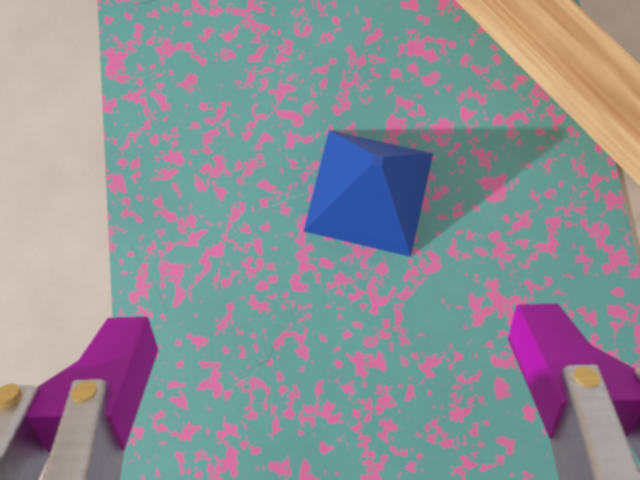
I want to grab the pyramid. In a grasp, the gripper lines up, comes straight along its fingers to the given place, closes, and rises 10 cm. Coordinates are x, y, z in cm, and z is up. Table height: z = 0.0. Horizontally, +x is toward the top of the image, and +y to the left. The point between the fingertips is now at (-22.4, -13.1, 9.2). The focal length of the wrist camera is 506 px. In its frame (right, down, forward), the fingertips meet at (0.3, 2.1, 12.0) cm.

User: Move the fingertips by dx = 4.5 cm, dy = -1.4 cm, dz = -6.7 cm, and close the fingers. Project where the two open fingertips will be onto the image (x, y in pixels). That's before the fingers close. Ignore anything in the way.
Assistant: (255, 213) and (478, 205)

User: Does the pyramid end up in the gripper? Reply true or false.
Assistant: false

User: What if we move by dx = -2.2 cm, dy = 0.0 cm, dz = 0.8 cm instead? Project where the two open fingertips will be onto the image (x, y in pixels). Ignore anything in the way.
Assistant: (135, 440) and (531, 429)

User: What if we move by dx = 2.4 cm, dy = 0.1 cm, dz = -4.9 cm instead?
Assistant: (203, 261) and (452, 253)

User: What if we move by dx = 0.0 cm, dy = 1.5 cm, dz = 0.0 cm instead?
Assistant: (91, 334) and (447, 323)

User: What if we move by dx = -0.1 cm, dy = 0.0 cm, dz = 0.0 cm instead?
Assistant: (153, 338) and (511, 327)

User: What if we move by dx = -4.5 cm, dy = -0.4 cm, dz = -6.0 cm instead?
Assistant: (220, 467) and (470, 460)

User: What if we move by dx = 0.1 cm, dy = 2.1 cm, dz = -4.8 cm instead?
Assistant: (139, 328) and (395, 319)

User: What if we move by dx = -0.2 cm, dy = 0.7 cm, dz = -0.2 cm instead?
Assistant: (127, 340) and (479, 329)

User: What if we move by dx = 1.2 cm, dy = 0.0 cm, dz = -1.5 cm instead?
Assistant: (174, 289) and (489, 278)
